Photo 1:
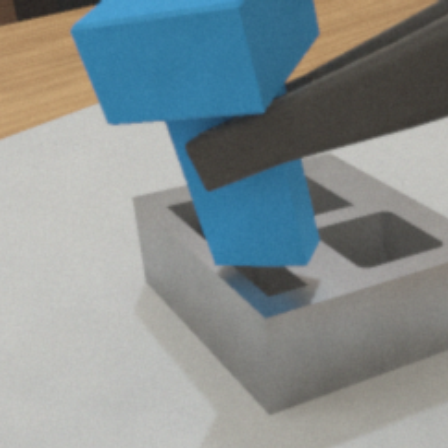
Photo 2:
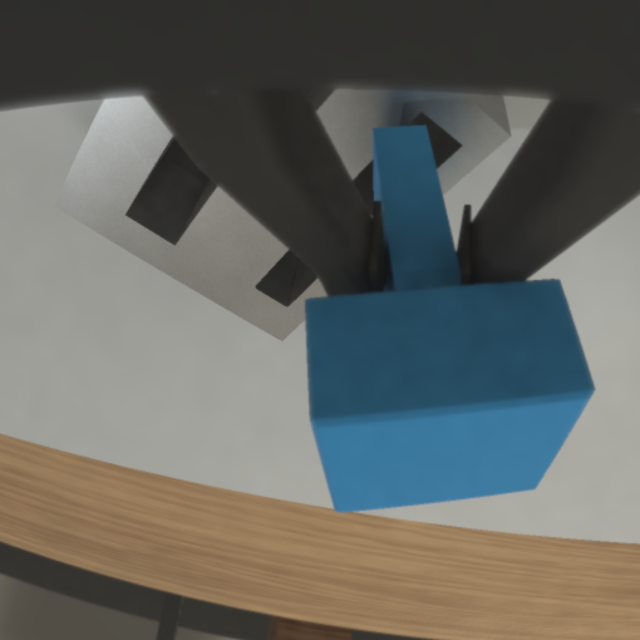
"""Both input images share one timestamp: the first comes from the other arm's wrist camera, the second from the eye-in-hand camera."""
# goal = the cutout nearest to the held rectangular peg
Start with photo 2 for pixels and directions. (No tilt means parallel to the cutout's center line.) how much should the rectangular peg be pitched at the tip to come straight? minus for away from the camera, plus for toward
-9°
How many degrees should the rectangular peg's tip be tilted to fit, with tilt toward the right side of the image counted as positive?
10°
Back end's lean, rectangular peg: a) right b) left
a
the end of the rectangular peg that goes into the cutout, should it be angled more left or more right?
right
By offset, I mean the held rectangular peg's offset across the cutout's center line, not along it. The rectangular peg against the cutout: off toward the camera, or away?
toward the camera
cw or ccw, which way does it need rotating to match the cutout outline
cw
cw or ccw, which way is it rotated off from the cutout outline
ccw
